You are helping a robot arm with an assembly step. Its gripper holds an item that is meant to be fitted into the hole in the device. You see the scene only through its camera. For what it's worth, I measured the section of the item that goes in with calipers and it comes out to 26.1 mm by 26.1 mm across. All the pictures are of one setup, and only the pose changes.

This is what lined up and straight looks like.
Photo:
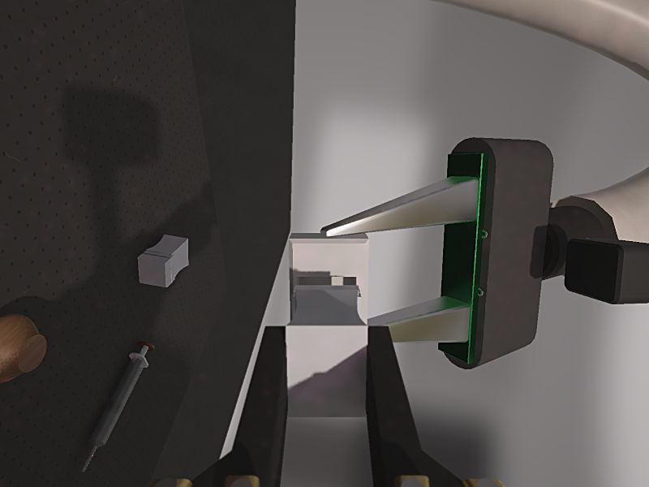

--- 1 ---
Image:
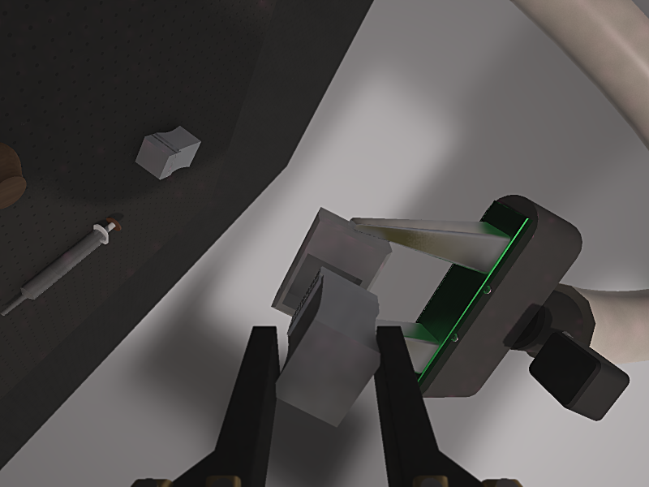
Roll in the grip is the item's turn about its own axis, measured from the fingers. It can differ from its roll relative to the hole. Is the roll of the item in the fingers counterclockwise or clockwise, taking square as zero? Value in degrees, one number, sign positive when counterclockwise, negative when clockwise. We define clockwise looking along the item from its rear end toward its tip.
-29
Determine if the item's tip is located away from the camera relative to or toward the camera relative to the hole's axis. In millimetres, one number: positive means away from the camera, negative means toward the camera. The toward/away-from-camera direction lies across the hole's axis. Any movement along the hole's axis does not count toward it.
1.8
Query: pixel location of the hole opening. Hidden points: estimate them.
(321, 292)

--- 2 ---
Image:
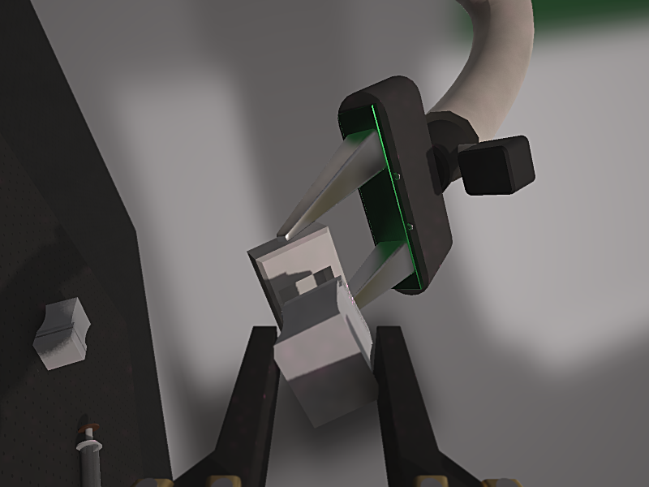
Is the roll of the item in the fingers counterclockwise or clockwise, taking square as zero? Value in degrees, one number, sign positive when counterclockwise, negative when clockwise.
27
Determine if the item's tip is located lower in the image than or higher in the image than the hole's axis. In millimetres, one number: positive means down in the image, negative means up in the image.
0.0
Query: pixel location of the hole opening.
(314, 303)

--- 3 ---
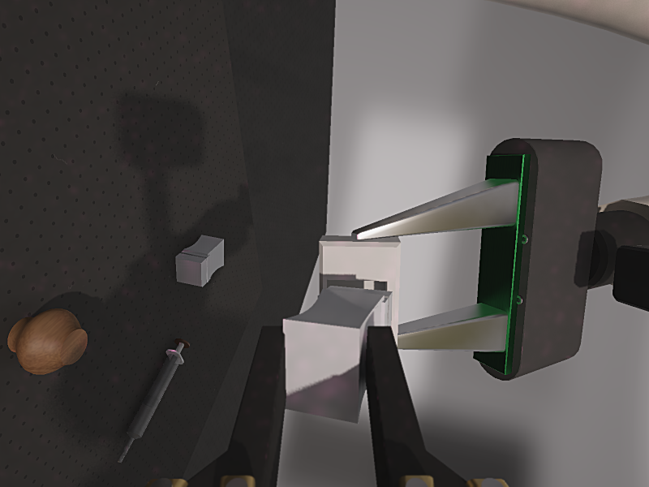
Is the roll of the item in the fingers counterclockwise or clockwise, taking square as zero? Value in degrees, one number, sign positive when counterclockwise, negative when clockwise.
0
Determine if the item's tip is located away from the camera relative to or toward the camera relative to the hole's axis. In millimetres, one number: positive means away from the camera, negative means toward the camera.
0.1
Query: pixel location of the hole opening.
(356, 309)

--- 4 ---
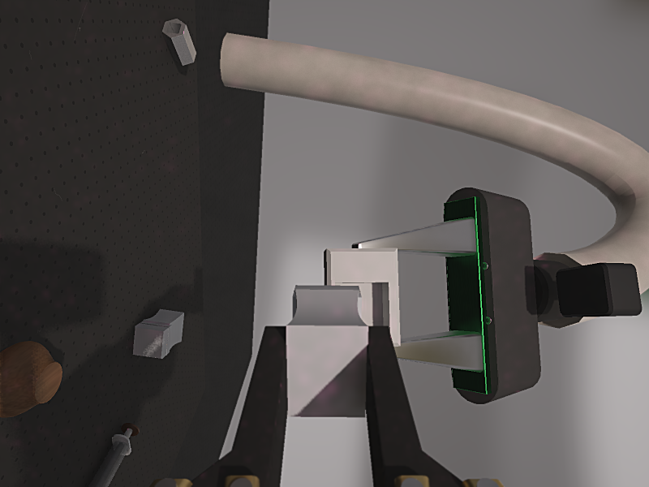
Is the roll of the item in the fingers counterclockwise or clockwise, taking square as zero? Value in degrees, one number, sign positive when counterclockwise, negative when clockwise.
-1
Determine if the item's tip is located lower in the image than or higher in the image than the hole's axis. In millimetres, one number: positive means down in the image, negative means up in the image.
0.9
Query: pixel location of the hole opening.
(362, 309)
